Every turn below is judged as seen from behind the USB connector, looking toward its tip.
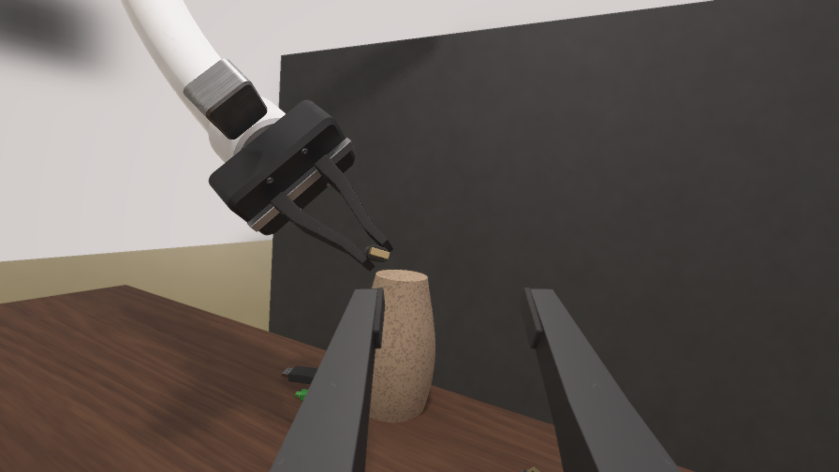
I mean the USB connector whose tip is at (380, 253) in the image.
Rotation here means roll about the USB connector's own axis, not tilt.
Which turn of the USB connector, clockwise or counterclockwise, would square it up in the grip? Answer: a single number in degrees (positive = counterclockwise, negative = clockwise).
29.6

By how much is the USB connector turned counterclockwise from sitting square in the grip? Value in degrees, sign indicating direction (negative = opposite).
-29.6
